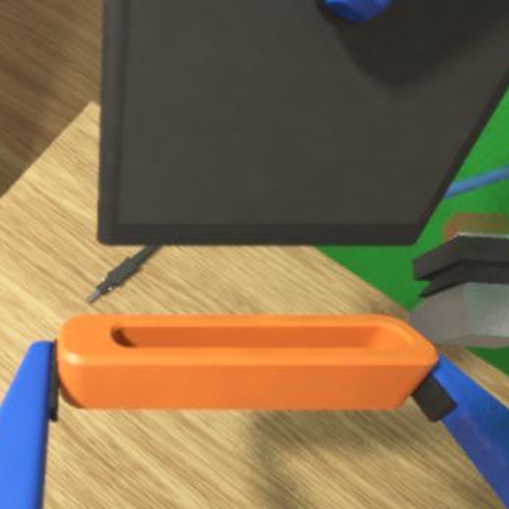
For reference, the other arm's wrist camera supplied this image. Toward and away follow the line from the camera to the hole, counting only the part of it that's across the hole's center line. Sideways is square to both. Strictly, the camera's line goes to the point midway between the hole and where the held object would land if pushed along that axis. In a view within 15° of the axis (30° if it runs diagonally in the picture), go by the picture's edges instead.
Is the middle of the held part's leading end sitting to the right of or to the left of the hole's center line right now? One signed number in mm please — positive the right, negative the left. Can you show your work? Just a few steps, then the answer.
Leading end at [253, 239], hole at [259, 334]
Gap along the axis ≈ 20.8 mm
Pushed straight in, it lands at [229, 317]
Its miss has a component of 33.8 px to the left
Scale that way ≈ 4.31 px/mm
Offset = 33.8 / 4.31 = 7.8 mm
=> -7.8
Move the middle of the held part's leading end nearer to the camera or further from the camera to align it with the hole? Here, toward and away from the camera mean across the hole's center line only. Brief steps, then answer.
Leading end at [253, 239], hole at [259, 334]
Gap along the axis ≈ 20.8 mm
Pushed straight in, it lands at [229, 317]
Its miss has a component of 8.5 px further from the camera
Scale that way ≈ 2.13 px/mm
Offset = 8.5 / 2.13 = 4.0 mm
=> Nearer
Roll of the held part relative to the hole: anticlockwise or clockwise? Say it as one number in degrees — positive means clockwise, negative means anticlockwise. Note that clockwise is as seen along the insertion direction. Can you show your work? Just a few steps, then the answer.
Across its leading end, its midline runs from [98, 239] to [407, 239]
Matched to the hole, that would run from [98, 239] to [407, 239]
So it's rolled about 0°
=> 0
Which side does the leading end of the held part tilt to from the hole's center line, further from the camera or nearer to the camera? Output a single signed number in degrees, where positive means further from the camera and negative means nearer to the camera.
0
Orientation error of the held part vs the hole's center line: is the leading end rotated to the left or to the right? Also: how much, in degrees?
0°
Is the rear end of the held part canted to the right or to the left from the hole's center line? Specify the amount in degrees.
0°
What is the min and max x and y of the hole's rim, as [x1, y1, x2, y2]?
[114, 323, 409, 345]
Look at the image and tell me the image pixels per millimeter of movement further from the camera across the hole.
2.2
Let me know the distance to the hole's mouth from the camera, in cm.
9.9 cm
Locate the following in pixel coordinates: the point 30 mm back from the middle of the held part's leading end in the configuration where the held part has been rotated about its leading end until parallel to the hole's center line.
[304, 68]
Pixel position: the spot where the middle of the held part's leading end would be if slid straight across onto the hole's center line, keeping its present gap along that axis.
[289, 252]
